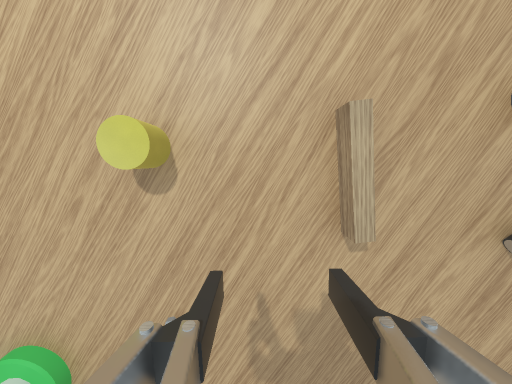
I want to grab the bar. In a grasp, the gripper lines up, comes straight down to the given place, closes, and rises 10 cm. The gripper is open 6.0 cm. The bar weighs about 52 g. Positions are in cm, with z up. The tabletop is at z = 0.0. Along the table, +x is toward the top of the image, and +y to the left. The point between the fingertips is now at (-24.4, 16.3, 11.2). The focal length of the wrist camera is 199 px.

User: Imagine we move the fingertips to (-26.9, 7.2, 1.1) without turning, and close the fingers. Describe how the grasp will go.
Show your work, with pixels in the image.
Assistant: Open fingertips: (321, 248) and (376, 247)
Their height above the table: 1.1 cm
Way in: clear.
Between the pads: nothing. They close 0.5 cm to the side of it.
Answer: The fingers miss it, and close on air.
